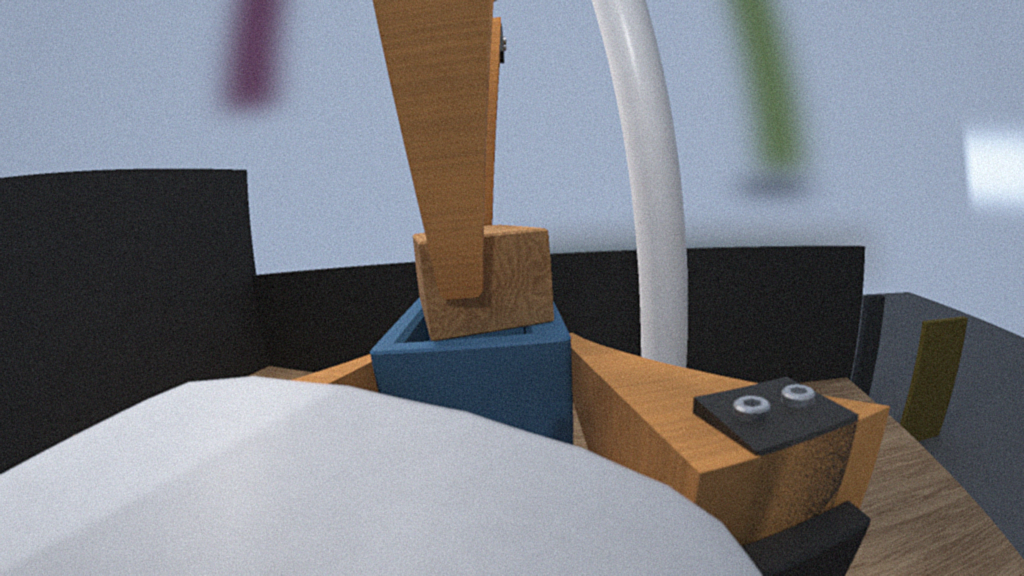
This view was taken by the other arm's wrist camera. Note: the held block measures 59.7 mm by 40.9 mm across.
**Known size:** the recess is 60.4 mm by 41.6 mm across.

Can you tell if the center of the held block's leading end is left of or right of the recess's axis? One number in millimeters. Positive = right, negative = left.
2.5

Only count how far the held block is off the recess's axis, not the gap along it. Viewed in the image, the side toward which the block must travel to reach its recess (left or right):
Left

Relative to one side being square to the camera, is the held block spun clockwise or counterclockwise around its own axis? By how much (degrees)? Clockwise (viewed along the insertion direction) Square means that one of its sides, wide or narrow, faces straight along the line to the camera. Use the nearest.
Counterclockwise, 10°

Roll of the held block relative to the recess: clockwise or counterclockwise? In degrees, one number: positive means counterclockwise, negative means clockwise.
16

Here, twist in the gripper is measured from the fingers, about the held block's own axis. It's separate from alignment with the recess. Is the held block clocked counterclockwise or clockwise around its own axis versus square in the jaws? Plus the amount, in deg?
Counterclockwise, 16°
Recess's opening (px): (470, 312)
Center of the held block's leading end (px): (476, 311)
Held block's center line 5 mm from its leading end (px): (475, 298)
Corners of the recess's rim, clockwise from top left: (433, 298), (520, 291), (526, 332), (400, 341)
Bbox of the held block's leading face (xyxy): [422, 290, 551, 341]
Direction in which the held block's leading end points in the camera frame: [0.08, 0.98, 0.21]
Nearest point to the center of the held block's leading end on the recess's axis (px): (470, 310)
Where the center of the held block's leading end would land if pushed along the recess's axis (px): (476, 312)
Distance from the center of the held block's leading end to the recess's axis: 3.0 mm
